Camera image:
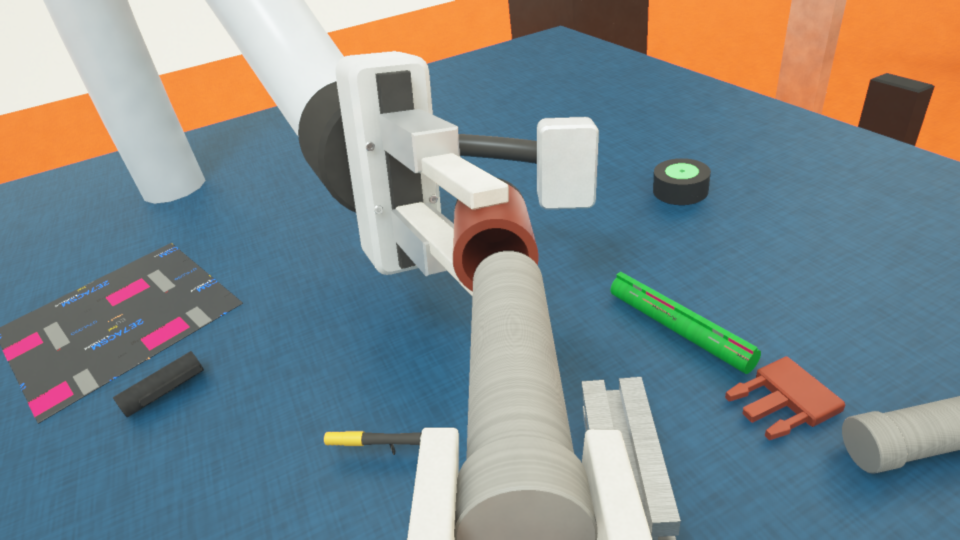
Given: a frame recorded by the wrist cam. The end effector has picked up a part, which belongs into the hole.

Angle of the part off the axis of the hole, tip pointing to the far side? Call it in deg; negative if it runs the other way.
-1.6
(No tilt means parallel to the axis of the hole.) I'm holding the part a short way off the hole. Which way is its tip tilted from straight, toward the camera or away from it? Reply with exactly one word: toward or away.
toward
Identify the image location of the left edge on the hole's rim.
[462, 263]
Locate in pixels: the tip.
[507, 280]
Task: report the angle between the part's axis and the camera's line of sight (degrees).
28.5°
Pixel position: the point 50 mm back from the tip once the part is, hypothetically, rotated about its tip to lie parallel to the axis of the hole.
[520, 370]
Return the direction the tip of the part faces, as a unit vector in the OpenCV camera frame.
[0.00, -0.45, 0.89]
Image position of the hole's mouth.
[495, 259]
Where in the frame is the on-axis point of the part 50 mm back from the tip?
[514, 375]
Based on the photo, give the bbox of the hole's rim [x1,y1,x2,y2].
[461, 228, 528, 289]
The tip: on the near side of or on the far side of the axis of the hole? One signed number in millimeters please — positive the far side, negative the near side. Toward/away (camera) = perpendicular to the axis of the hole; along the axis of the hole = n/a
-1.1
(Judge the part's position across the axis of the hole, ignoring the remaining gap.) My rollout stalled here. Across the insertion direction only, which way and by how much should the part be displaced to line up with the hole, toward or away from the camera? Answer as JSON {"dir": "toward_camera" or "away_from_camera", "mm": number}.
{"dir": "away_from_camera", "mm": 1.1}
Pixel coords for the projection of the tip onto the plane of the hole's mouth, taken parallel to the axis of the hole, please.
[504, 255]
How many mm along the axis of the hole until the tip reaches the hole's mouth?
19.6 mm
